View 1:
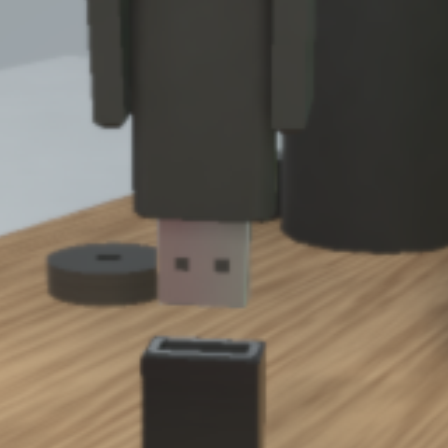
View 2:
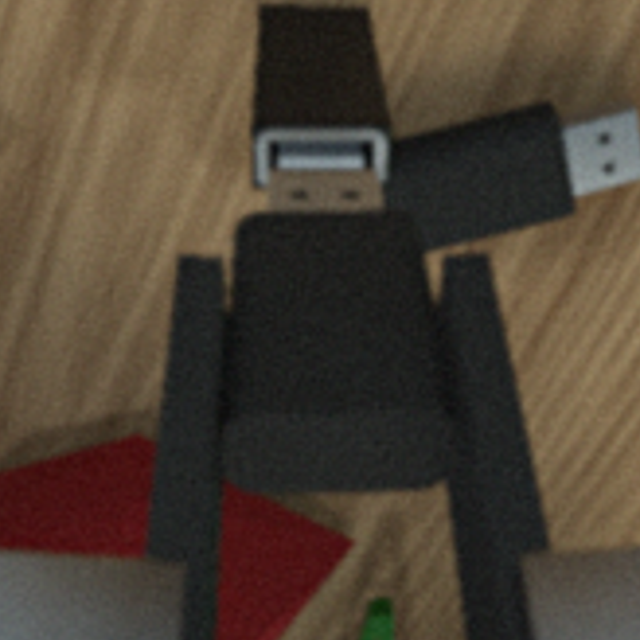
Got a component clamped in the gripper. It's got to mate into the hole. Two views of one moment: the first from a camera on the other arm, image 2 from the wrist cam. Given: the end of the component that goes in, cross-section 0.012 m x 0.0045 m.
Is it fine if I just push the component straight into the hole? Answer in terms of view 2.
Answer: Yes. It's lined up and straight, so slide it straight in.
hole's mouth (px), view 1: (204, 346)
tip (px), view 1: (204, 302)
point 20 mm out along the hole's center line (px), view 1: (204, 201)
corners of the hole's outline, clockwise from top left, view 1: (162, 339), (251, 343), (247, 354), (156, 350)
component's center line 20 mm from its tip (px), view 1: (204, 153)
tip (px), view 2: (322, 187)
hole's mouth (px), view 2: (321, 159)
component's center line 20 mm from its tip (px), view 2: (329, 291)
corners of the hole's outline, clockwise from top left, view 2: (266, 140), (375, 140), (374, 177), (267, 177)
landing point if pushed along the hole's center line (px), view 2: (321, 160)
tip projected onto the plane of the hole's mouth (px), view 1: (204, 347)
